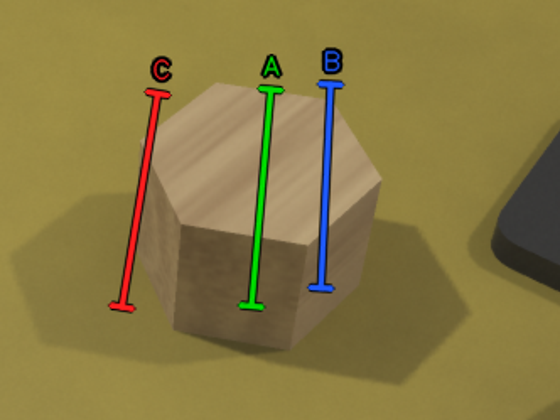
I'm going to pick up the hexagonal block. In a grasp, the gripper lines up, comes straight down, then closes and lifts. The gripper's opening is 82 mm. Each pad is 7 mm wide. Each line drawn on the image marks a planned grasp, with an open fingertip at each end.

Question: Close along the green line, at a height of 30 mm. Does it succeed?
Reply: Yes
